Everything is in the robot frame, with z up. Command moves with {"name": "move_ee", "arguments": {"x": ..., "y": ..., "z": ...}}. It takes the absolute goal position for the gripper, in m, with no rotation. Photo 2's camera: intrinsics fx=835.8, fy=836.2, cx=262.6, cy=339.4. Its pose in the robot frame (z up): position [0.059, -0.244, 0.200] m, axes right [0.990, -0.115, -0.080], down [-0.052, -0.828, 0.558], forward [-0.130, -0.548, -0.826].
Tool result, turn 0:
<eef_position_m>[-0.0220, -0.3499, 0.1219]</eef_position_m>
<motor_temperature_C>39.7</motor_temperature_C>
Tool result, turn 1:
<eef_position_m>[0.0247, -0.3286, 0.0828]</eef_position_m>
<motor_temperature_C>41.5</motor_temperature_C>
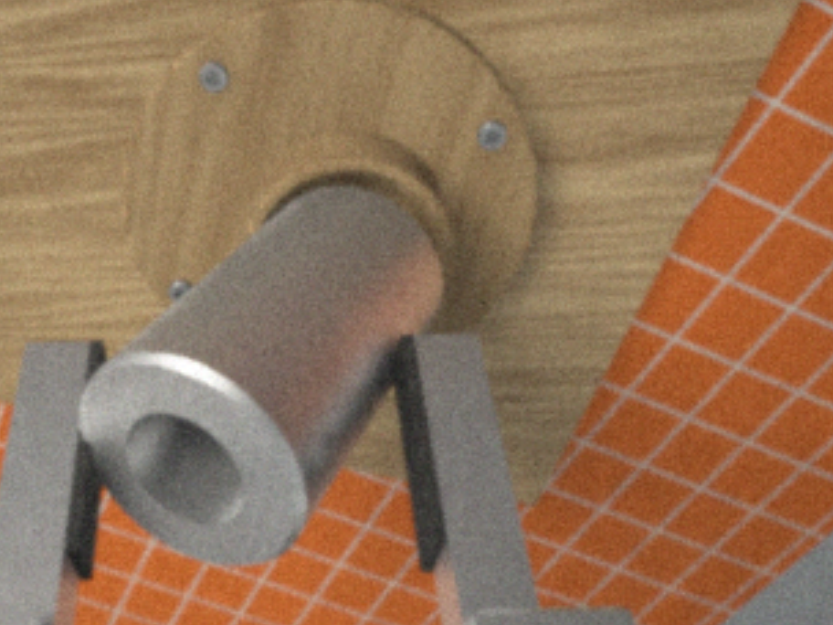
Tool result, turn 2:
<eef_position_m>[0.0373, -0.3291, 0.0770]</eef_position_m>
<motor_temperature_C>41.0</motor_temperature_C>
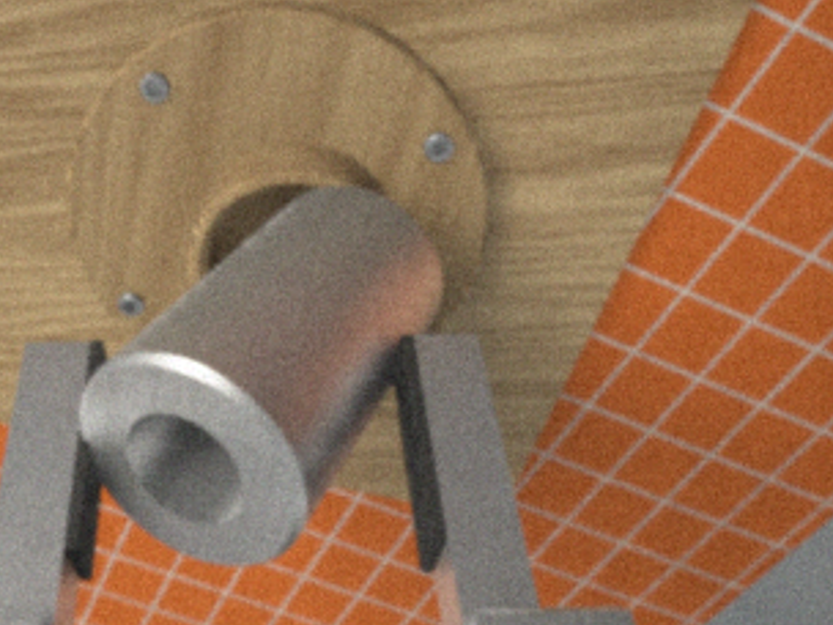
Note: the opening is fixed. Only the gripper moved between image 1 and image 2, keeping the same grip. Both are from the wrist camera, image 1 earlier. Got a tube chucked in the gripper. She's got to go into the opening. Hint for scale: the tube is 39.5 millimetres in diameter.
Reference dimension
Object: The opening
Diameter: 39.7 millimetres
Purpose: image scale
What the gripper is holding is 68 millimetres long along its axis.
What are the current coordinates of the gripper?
[0.0373, -0.3291, 0.0770]
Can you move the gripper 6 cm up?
{"name": "move_ee", "arguments": {"x": 0.0373, "y": -0.3291, "z": 0.1370}}
